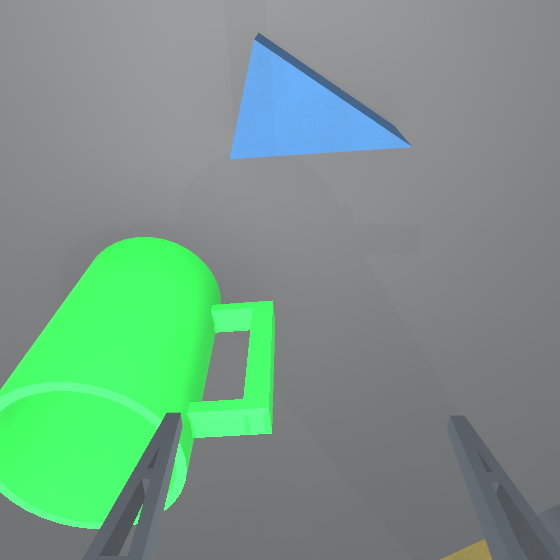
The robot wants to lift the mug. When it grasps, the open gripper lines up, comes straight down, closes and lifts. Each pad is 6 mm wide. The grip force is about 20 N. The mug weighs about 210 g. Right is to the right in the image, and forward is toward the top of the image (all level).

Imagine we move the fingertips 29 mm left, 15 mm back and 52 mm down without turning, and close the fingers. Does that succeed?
Yes.
